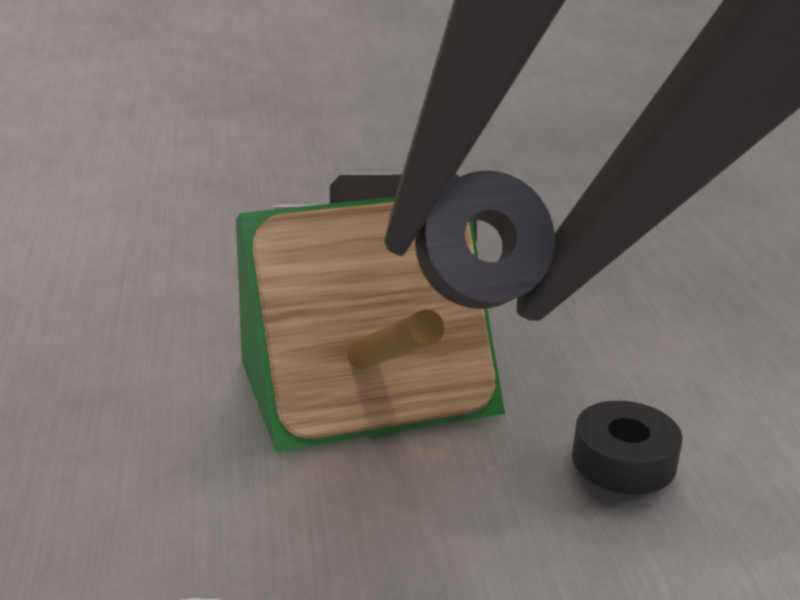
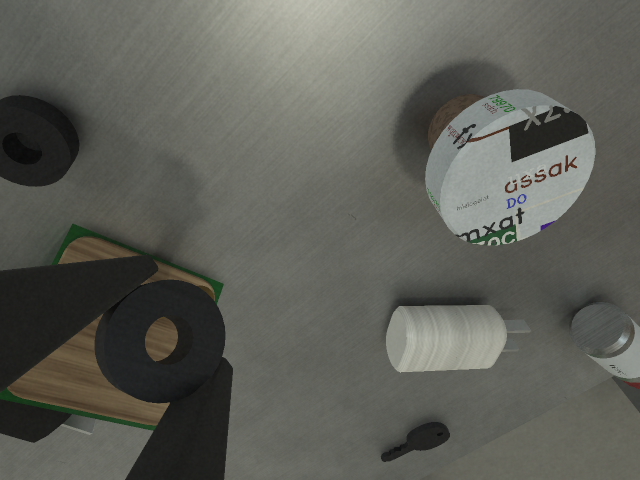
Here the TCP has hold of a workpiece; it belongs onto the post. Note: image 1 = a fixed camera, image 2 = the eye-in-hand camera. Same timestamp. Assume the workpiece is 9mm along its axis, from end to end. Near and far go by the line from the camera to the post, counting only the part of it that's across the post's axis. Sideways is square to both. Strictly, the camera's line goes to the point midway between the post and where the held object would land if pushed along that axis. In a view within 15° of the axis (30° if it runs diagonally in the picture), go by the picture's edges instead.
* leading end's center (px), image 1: [477, 245]
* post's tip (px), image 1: [427, 327]
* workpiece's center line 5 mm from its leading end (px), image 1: [485, 240]
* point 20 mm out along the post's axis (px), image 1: [462, 312]
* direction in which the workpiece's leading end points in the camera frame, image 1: [-0.20, 0.15, 0.97]
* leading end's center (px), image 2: [155, 338]
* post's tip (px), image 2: [201, 299]
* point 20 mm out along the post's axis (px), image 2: [234, 291]
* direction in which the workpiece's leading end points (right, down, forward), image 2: [-0.61, 0.15, 0.78]
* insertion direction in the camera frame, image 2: [-0.56, 0.19, 0.81]
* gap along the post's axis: 9.0 mm
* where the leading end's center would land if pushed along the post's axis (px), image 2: [145, 338]
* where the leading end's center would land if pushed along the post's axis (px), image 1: [461, 254]
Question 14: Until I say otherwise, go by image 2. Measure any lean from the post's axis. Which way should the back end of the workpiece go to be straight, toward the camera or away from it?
Toward the camera, by 3°.
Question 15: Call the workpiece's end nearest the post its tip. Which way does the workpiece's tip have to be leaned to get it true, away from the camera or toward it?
Away
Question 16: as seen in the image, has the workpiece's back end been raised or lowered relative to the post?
it's been lowered.
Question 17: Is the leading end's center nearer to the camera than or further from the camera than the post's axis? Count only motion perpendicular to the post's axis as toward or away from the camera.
nearer
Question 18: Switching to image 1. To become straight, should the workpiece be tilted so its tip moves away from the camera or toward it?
It should be tilted so its tip moves toward the camera.
